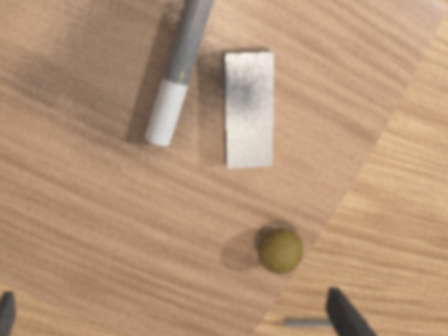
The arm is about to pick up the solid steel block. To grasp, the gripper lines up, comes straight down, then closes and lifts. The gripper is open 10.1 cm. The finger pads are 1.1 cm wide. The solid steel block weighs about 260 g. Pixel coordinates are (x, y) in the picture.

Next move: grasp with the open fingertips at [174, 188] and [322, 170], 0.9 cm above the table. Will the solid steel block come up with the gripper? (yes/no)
no
